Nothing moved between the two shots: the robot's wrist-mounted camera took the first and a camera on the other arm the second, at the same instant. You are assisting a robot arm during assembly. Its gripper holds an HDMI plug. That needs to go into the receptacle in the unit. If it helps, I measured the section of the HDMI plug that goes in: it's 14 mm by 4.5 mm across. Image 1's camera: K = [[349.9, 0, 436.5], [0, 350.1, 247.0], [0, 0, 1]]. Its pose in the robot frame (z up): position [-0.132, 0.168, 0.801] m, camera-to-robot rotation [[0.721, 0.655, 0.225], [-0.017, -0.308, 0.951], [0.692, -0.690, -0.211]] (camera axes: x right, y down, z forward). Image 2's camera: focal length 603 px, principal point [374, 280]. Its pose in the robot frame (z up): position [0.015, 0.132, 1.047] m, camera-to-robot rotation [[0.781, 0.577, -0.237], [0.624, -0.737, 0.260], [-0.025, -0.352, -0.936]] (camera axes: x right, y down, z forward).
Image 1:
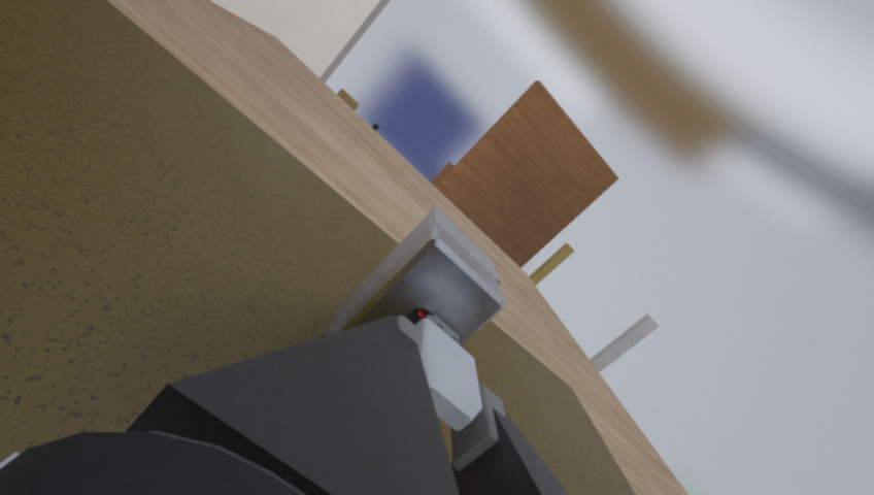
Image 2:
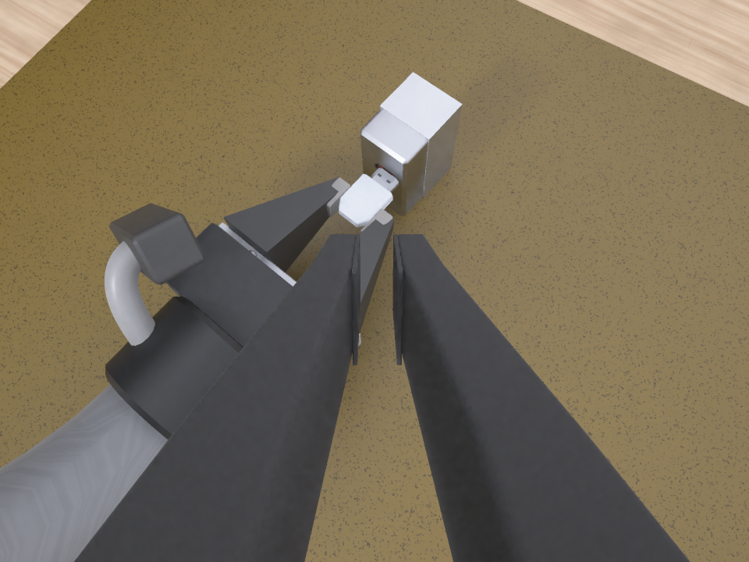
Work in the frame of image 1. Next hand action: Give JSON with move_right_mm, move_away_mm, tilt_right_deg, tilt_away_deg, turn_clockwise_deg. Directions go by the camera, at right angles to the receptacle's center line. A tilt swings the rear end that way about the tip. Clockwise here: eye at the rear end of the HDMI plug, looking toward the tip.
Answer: {"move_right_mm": -3.5, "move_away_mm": -1.0, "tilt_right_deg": 0, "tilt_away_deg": 0, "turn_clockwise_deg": 0}
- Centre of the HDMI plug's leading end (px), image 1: [442, 329]
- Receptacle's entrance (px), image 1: [431, 324]
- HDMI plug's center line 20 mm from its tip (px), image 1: [443, 369]
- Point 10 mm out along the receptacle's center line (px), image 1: [430, 342]
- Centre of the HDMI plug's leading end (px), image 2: [389, 175]
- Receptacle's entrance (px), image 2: [385, 171]
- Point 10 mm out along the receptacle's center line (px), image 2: [374, 184]
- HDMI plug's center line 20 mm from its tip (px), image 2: [365, 200]
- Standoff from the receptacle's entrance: 1.2 mm
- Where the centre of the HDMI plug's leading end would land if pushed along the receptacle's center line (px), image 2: [390, 173]
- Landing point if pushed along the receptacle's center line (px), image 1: [442, 327]
